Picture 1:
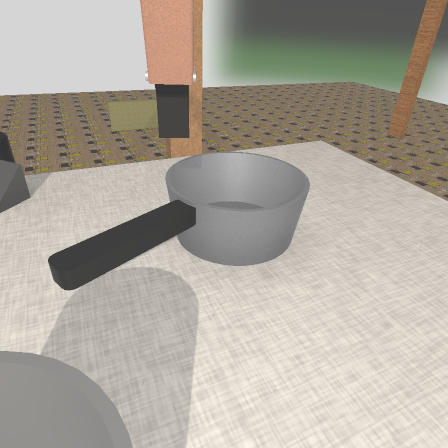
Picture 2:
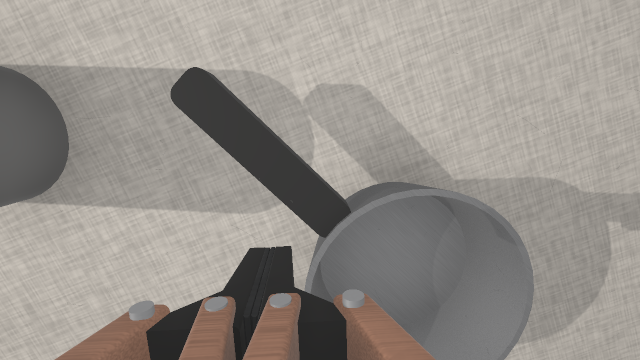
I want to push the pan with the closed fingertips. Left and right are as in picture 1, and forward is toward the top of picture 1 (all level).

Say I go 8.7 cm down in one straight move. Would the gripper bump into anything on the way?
Yes
